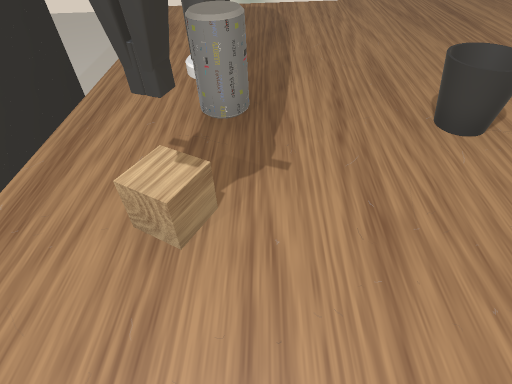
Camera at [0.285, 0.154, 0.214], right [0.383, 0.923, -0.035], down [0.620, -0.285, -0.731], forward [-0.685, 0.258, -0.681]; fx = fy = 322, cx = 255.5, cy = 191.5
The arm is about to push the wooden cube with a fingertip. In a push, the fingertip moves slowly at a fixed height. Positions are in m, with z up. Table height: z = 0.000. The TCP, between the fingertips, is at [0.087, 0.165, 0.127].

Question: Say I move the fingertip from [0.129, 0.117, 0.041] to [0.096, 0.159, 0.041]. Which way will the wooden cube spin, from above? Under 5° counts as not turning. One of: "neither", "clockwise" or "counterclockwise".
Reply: counterclockwise
